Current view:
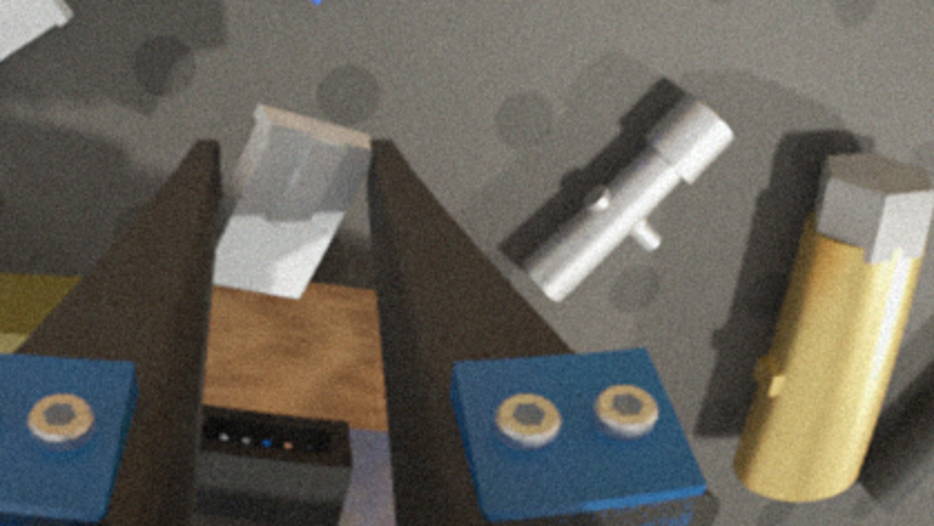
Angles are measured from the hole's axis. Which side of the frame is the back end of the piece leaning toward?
Right
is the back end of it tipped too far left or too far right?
right
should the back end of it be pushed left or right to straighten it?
left
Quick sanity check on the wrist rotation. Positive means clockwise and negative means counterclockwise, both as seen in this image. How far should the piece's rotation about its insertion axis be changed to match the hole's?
22°
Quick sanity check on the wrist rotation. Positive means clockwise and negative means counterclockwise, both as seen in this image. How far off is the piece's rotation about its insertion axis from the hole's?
-22°
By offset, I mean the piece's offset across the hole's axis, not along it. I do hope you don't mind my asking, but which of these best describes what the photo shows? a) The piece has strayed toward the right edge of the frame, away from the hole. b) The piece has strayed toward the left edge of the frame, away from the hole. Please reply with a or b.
b
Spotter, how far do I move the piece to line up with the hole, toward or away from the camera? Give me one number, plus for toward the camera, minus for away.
+23.2 mm
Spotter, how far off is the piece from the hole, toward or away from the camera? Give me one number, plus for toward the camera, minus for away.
-23.2 mm
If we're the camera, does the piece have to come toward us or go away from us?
toward us
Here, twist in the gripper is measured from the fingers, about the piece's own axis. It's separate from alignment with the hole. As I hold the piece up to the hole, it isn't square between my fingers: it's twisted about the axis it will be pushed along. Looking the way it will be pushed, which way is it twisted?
Counterclockwise
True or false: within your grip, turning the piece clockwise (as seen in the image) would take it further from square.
False
